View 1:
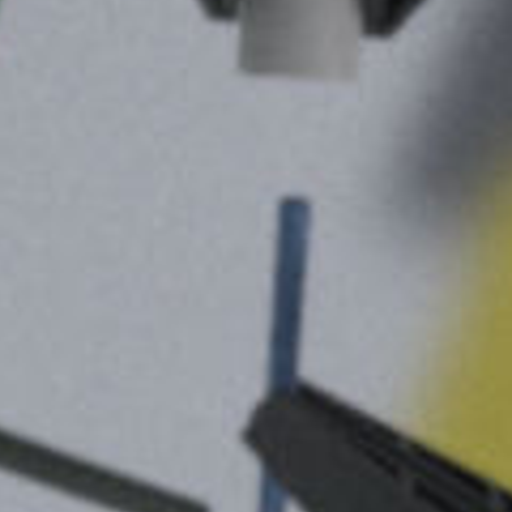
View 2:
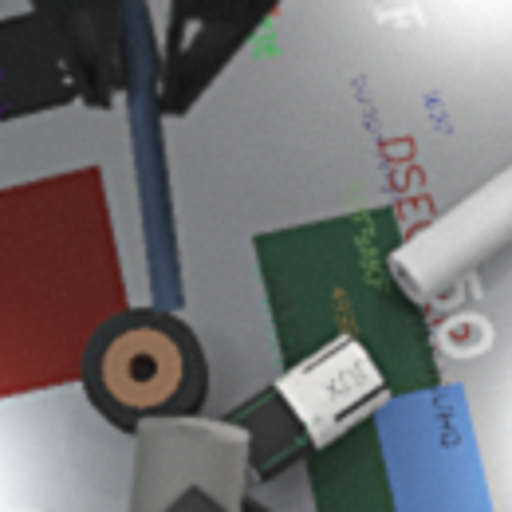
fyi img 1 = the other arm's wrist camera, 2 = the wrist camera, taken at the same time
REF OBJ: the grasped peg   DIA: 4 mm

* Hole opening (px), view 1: (297, 79)
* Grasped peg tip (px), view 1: (295, 201)
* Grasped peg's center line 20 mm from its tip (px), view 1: (284, 350)
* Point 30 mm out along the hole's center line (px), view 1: (280, 335)
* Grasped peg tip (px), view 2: (169, 310)
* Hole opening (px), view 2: (193, 428)
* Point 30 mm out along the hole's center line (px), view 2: (221, 190)
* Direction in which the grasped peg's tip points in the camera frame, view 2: [0.13, 0.98, 0.15]
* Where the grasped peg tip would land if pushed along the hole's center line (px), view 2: (156, 425)
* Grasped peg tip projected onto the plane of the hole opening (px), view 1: (303, 80)

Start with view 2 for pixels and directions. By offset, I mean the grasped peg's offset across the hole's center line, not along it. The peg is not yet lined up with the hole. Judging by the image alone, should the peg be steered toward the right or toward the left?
Toward the right

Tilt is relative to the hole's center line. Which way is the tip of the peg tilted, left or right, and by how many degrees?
Right, 13 degrees

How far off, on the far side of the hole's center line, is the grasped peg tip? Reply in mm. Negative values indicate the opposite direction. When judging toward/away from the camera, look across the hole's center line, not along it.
-0.7
